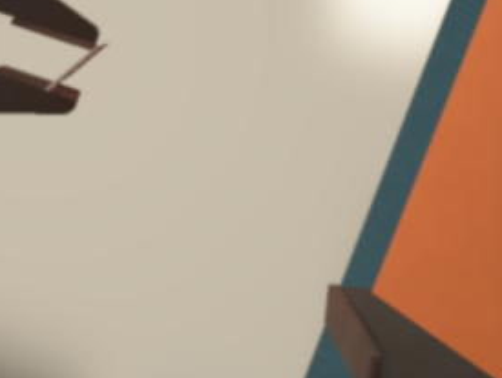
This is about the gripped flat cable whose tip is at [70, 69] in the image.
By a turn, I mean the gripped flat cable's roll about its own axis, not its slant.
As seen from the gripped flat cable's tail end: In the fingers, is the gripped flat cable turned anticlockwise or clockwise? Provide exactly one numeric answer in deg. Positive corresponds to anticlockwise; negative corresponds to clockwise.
32
